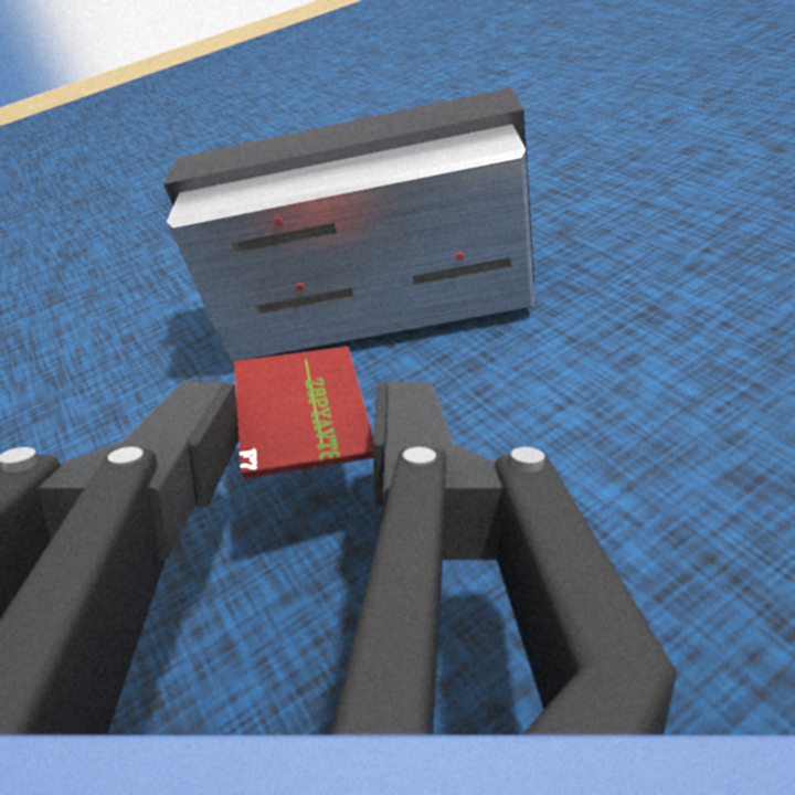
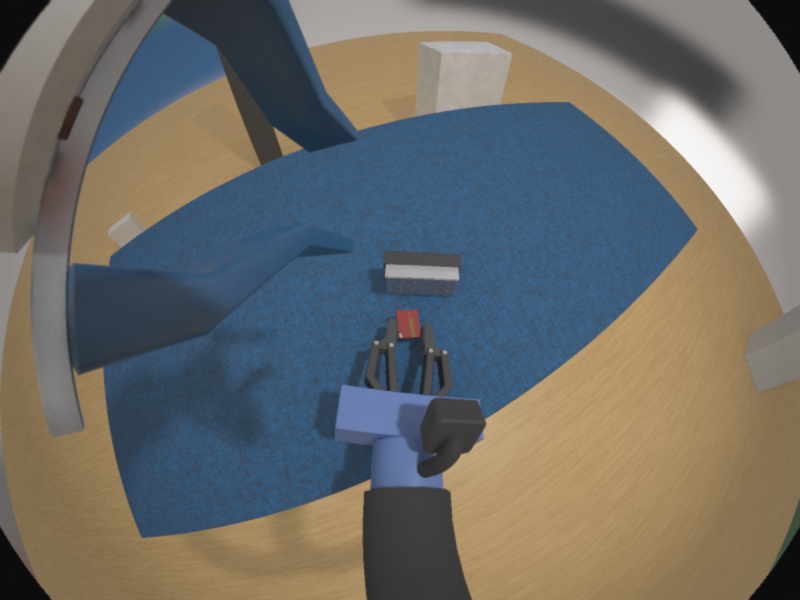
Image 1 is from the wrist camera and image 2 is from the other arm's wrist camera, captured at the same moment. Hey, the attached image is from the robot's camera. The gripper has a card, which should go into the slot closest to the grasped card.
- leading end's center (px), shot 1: (292, 357)
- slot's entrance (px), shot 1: (304, 301)
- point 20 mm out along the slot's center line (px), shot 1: (300, 349)
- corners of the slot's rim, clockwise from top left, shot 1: (255, 305), (351, 287), (354, 296), (258, 315)
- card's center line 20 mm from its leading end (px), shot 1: (303, 420)
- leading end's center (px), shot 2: (406, 310)
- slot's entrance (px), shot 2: (407, 289)
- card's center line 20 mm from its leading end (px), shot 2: (408, 327)
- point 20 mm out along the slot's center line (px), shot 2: (406, 304)
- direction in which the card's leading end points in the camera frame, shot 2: [-0.12, -0.92, 0.38]
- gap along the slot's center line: 29 mm
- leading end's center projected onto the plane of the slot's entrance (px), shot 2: (407, 287)
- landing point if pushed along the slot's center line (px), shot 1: (299, 284)

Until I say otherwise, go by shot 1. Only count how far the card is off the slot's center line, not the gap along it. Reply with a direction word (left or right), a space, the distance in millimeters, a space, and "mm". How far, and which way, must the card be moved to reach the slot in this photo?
right 2 mm

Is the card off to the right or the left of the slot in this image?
The left

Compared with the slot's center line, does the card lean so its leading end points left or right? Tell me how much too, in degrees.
9° left

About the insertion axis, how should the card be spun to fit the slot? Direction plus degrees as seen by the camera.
CCW 11°

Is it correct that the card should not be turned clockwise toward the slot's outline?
Yes

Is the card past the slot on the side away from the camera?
No

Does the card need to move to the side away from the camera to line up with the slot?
Yes
